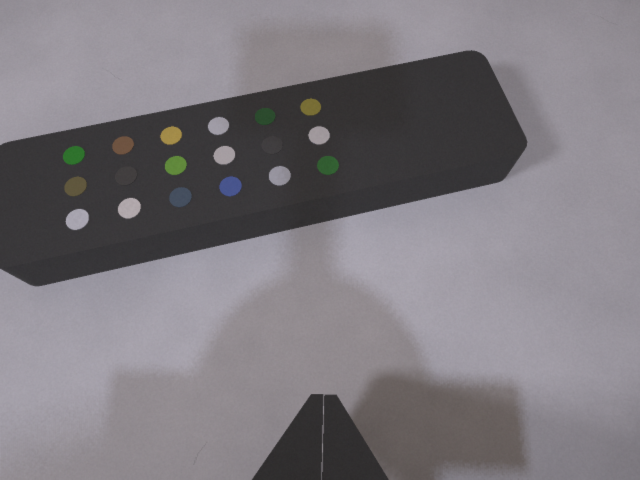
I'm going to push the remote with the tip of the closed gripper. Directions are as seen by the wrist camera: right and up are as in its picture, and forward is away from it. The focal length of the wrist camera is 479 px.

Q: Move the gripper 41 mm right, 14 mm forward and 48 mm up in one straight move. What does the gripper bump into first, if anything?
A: Nothing
